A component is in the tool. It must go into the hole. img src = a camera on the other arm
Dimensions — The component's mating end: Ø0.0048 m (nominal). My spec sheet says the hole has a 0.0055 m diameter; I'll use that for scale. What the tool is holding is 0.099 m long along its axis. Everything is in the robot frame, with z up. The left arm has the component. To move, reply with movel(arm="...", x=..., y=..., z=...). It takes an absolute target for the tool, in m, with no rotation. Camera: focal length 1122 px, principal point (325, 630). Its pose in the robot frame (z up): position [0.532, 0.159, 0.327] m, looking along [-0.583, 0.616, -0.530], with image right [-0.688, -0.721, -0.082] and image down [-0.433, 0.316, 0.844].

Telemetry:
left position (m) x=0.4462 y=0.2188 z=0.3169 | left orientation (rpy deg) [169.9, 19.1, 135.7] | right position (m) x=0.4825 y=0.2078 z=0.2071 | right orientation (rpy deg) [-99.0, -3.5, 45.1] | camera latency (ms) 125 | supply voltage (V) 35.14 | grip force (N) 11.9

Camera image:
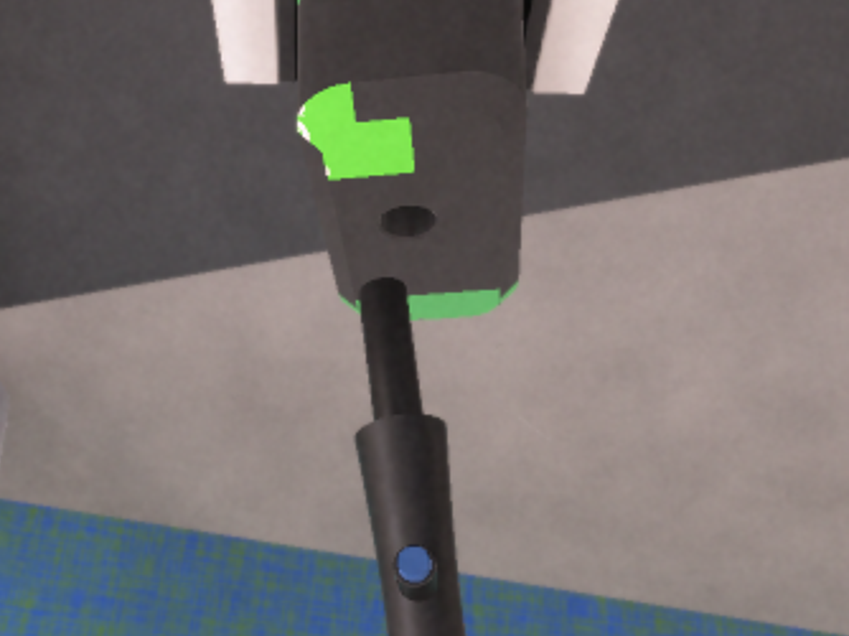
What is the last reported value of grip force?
11.9 N
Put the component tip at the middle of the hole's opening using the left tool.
movel(arm="left", x=0.4471, y=0.2151, z=0.3108)
